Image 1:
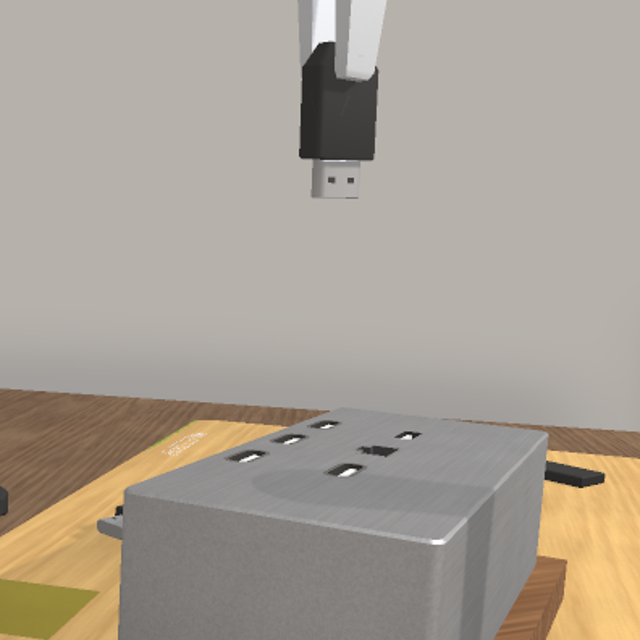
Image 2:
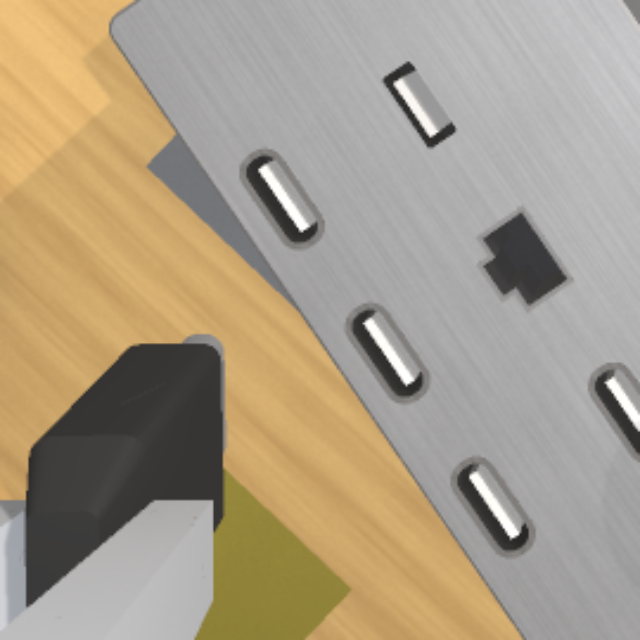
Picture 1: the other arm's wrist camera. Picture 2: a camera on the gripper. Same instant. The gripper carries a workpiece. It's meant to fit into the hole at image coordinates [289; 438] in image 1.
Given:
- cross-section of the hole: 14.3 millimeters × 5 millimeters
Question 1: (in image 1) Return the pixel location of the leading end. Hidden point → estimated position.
[335, 198]
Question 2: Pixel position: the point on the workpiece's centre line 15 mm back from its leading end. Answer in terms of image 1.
[337, 139]
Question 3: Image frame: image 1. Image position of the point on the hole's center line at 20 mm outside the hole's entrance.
[294, 362]
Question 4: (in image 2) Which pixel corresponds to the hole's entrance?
[387, 353]
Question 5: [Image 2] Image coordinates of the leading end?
[203, 397]
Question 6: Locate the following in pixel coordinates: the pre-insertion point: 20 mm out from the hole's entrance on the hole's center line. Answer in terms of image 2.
[354, 396]
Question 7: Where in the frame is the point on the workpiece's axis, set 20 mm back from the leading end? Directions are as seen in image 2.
[140, 480]
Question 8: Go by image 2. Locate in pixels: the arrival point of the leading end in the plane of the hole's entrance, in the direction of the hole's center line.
[350, 261]
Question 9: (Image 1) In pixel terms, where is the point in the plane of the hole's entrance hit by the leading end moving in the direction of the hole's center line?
[319, 432]
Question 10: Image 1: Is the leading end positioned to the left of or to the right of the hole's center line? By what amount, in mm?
7.8 mm right
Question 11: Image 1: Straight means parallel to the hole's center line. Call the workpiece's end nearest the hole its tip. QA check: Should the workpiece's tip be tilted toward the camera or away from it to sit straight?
The tip should be tilted 4° toward the camera.
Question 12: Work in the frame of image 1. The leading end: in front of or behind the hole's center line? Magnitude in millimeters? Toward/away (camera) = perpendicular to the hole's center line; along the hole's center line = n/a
12.3 mm behind
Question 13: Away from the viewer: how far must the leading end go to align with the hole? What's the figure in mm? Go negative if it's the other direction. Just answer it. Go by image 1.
-12.3
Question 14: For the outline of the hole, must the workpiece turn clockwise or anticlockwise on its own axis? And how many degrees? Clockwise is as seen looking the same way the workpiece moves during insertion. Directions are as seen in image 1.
34 degrees anticlockwise
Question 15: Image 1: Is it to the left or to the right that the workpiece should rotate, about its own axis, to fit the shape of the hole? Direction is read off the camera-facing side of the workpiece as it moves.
Right
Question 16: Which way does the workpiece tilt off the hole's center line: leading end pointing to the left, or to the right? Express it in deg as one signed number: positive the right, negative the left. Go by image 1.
+1
